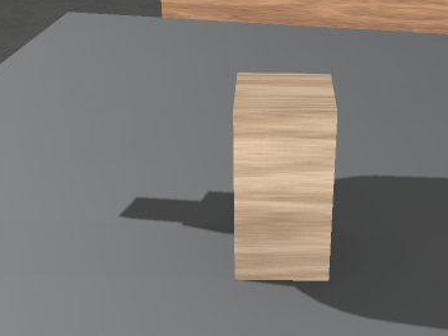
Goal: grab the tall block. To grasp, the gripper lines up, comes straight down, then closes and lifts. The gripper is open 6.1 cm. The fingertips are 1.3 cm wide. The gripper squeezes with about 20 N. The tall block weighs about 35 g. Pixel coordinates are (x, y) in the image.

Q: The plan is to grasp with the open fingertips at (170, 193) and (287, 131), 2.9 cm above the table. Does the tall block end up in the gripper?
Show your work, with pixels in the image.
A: Way in: clear.
The fingers overlap it by 3.2 cm from their tips.
They meet a corner or a slope.
That's too steep for friction to hold.
Answer: No
